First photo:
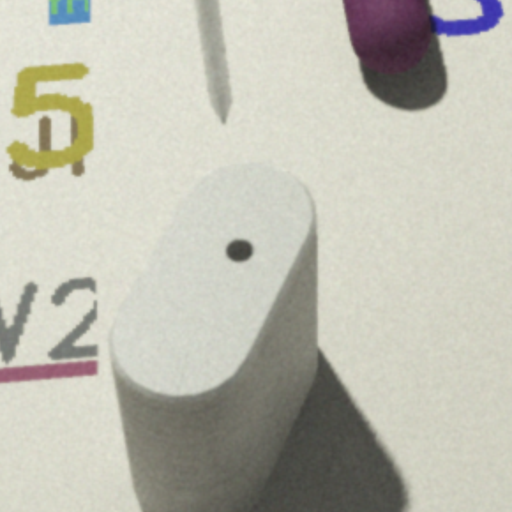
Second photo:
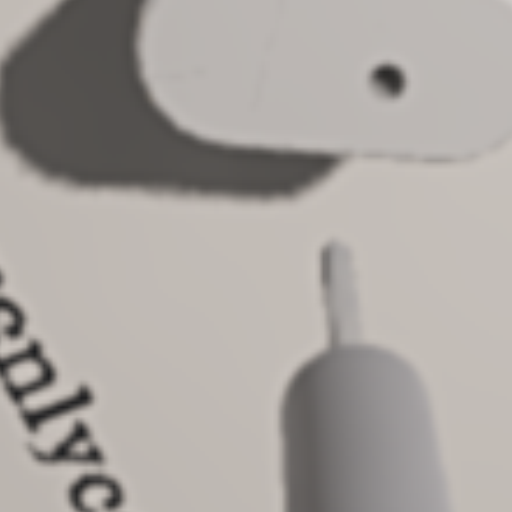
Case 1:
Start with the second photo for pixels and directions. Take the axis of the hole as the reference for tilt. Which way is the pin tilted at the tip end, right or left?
Left

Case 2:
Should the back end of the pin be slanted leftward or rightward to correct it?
It should be slanted leftward.

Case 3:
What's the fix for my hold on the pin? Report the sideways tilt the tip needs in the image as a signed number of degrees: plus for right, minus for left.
2°

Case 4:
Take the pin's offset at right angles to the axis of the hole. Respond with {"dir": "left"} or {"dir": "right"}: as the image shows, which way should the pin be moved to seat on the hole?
{"dir": "right"}

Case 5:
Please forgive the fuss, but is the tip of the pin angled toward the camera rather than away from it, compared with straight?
No

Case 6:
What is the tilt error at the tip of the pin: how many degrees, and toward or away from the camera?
3° away from the camera

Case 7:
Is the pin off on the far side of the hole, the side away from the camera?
Yes
